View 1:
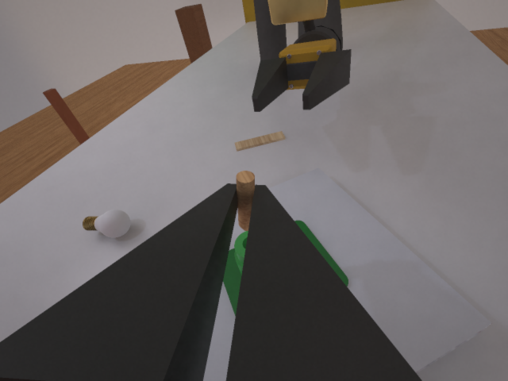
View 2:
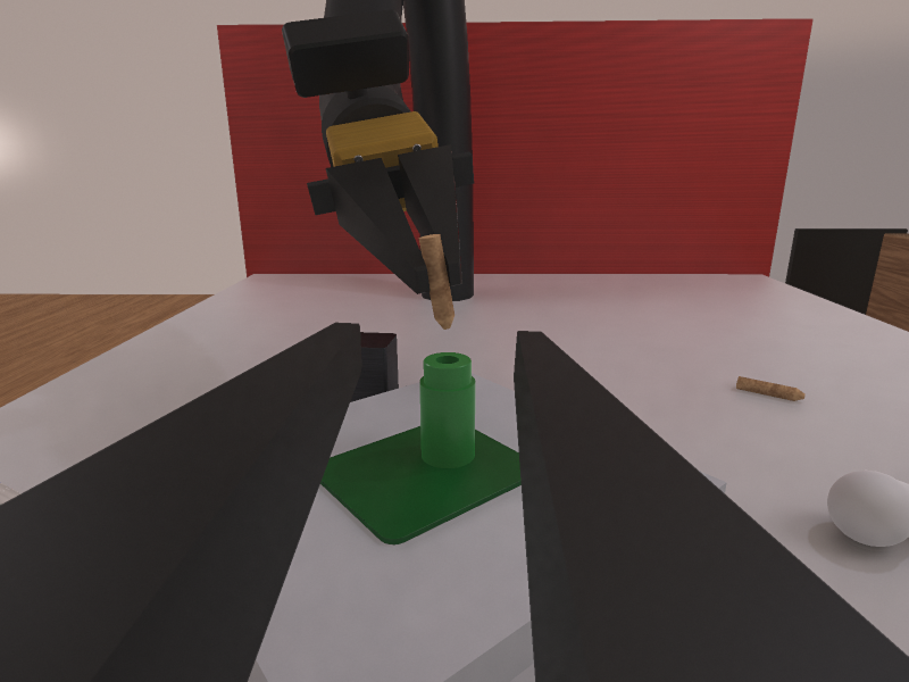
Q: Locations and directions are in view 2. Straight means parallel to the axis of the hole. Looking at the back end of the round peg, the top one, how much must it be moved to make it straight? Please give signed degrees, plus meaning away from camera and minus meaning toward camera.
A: +2°

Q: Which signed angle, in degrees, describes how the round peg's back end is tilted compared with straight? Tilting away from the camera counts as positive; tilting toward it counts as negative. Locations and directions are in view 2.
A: -2°

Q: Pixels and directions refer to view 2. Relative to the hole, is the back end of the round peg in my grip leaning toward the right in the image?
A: No
